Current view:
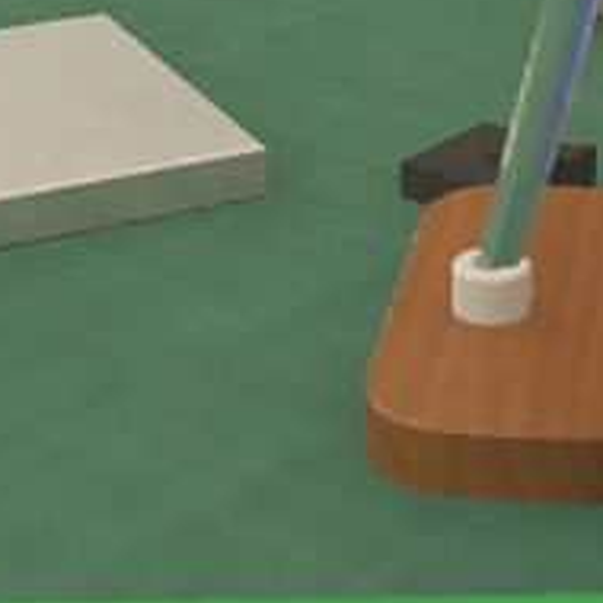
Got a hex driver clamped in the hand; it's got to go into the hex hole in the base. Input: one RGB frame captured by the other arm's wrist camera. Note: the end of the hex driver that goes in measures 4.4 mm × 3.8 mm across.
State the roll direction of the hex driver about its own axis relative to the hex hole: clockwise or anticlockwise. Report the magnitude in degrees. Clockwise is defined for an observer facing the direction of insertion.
Unclear from this view: probably between 27° clockwise and 5° anticlockwise. A closer look or another angle would help.
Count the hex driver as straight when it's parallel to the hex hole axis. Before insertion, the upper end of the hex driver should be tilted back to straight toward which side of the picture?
Left
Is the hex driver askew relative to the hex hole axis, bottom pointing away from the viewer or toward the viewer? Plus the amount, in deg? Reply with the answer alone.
Away, 13°
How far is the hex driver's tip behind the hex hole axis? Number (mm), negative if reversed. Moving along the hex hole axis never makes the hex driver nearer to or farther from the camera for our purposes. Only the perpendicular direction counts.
-24.1
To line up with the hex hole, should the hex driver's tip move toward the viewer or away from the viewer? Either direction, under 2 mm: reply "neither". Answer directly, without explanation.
Away
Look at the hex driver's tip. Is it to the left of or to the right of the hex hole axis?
Right
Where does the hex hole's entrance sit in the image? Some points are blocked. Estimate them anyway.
(491, 262)
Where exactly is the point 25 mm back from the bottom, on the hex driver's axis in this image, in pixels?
(565, 23)
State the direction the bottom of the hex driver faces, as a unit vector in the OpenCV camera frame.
[-0.19, 0.73, 0.66]
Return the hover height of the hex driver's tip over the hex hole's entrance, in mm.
11.6 mm
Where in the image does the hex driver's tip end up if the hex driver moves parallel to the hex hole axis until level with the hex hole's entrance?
(500, 368)
